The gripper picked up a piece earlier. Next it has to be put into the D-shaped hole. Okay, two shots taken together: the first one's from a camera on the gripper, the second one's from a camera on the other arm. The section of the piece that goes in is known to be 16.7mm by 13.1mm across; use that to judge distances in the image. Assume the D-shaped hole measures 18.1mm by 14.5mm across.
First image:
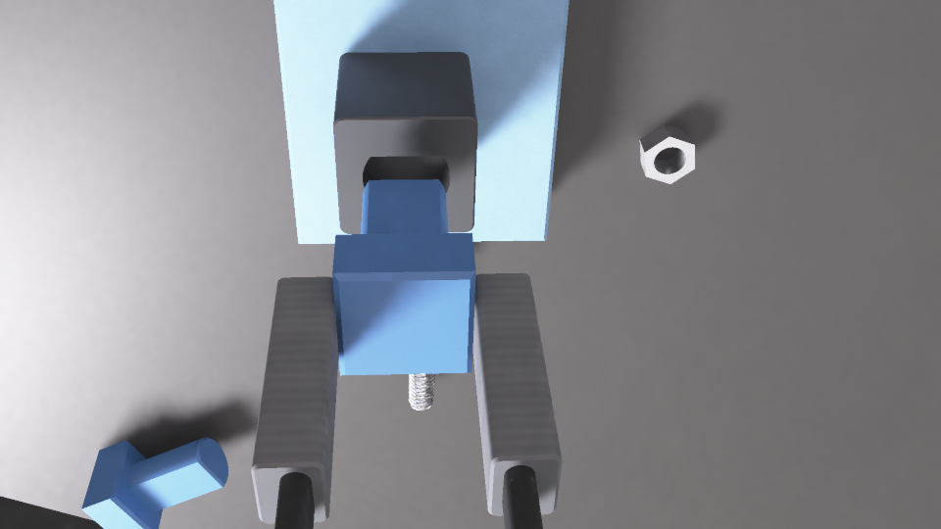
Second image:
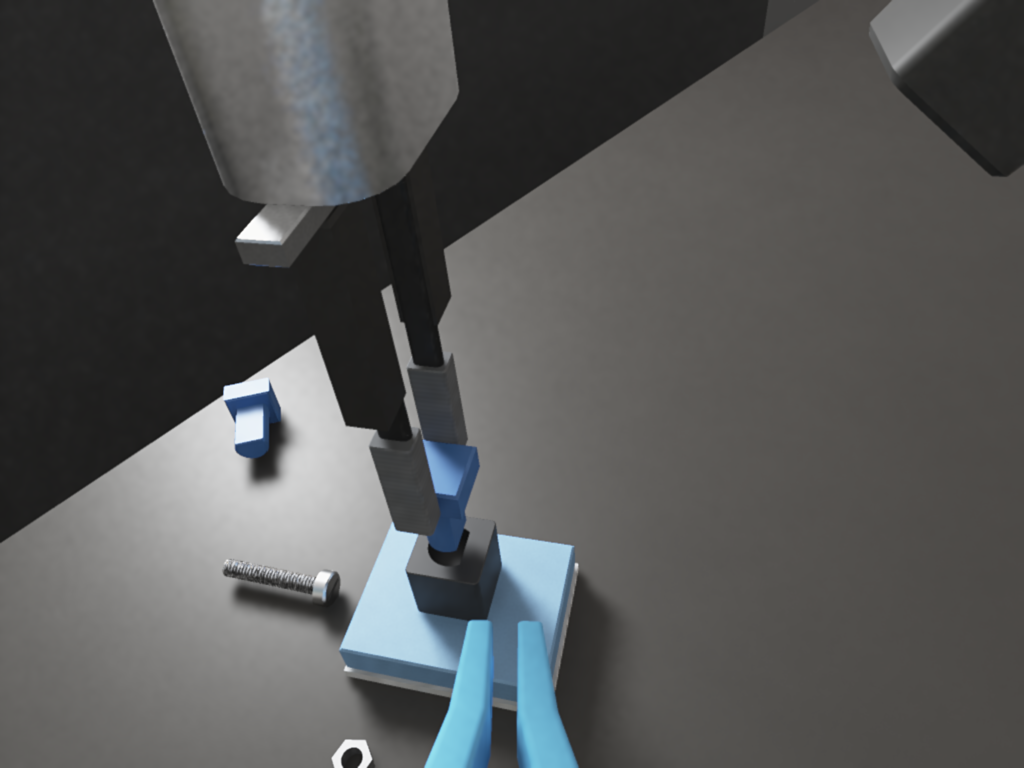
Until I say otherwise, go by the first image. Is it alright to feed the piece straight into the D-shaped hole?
Yes. It's lined up and straight, so slide it straight in.
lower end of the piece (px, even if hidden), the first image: [404, 197]
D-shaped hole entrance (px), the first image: [406, 178]
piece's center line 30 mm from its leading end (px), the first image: [405, 294]
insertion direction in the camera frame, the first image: [-0.06, -0.62, 0.78]
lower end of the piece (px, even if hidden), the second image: [449, 534]
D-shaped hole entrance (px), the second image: [451, 545]
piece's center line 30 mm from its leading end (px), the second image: [438, 483]
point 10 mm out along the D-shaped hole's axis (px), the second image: [447, 530]
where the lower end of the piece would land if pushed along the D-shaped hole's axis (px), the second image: [452, 544]
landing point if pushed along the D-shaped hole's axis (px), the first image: [404, 178]
